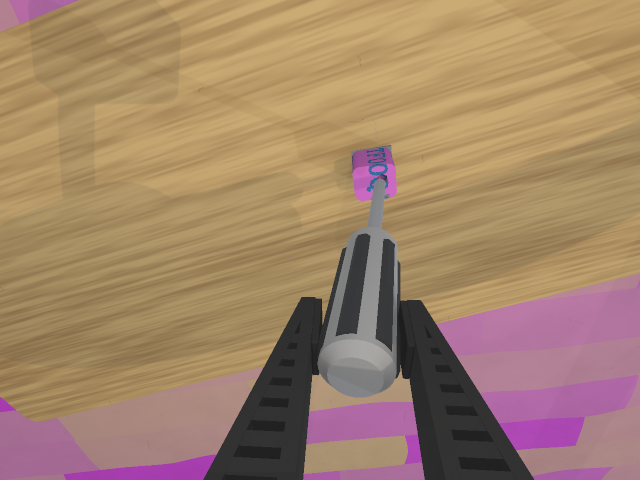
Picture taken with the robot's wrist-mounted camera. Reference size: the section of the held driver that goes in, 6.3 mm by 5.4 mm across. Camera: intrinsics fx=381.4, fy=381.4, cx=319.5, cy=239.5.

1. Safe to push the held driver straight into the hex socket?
No. Swing the held driver's back end 6° right and 5° away from the camera, pivoting on its leading end. Twist it 4° clockwise, as seen from its back end. Move the held driver 2 mm right and 1 mm away from the camera. Then guide it straight in.
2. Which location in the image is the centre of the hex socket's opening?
(382, 179)
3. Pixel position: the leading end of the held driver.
(380, 183)
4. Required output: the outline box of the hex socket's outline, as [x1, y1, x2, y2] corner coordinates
[377, 174, 387, 184]
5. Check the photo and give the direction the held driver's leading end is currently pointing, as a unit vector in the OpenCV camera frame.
[0.18, -0.48, 0.86]
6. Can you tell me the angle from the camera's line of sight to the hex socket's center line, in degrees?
24°
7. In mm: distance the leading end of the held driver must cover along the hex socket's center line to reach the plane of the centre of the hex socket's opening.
7 mm
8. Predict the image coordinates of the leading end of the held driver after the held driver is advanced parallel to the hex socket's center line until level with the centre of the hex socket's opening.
(379, 178)
